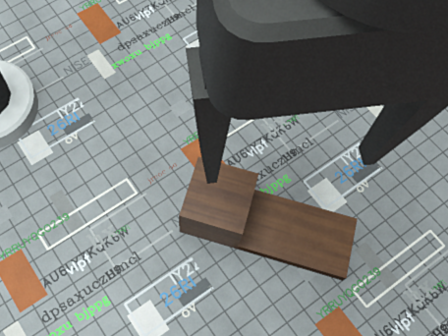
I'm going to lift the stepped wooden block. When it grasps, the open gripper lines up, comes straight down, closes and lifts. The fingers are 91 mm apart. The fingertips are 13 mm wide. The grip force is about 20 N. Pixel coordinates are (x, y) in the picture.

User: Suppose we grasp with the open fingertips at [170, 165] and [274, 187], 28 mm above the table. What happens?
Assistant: It's held firmly, and lifts cleanly.
